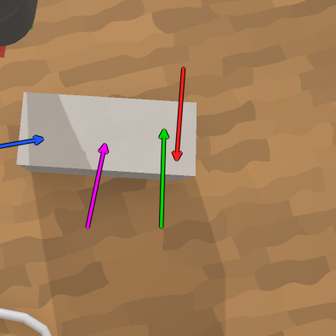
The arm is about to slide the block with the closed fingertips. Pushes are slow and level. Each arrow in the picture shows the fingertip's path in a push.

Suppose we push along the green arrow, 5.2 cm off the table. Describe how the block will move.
It slides, and turns counterclockwise by about 25° (seen from above).
